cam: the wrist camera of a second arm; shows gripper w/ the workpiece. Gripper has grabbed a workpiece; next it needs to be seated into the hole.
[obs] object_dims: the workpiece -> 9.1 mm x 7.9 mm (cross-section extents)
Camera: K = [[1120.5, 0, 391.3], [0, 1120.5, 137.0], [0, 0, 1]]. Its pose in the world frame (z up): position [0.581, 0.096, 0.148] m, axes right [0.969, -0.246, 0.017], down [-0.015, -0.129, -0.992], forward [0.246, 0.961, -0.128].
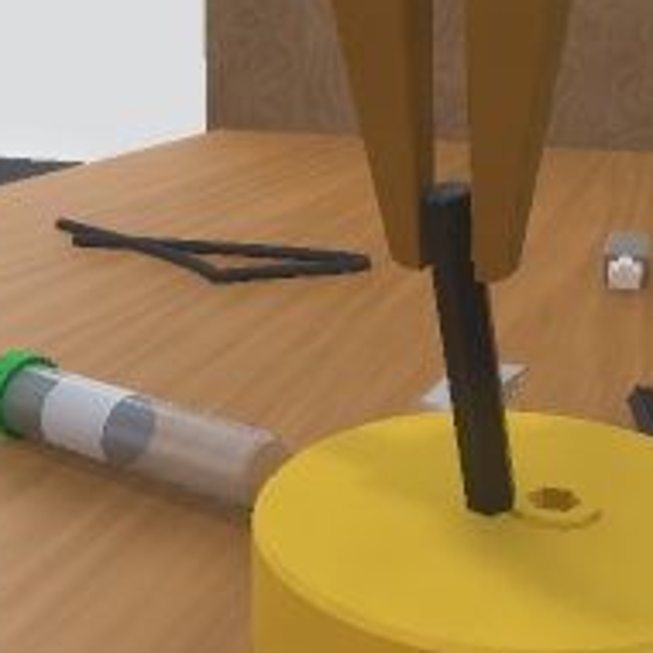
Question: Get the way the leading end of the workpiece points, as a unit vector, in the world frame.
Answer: [0.20, 0.14, -0.97]

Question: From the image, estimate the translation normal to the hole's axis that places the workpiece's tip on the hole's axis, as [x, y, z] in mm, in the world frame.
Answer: [11.7, 1.0, 0.0]

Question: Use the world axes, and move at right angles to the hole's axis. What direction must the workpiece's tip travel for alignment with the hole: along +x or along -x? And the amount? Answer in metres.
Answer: +x, 0.012 m

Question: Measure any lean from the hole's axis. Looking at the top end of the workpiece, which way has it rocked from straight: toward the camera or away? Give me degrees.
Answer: Toward the camera, 12°

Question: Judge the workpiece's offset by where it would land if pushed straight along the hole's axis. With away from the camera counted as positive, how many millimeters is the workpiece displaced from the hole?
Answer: -5 mm

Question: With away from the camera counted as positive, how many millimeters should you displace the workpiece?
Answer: 5 mm

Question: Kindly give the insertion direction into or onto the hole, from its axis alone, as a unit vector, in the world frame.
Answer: [0.00, 0.00, -1.00]

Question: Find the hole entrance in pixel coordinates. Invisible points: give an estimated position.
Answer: [554, 499]

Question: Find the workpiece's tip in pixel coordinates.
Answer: [491, 503]

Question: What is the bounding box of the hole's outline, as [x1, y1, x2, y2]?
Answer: [527, 487, 581, 511]

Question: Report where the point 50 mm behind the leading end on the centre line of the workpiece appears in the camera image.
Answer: [453, 231]

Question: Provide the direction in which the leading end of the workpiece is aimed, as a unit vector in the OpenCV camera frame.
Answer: [0.15, 0.94, 0.31]

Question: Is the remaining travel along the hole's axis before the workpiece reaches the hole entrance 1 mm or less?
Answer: Yes

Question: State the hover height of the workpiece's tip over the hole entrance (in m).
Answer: 0.001 m

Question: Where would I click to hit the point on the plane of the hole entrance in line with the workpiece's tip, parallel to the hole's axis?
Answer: [491, 508]
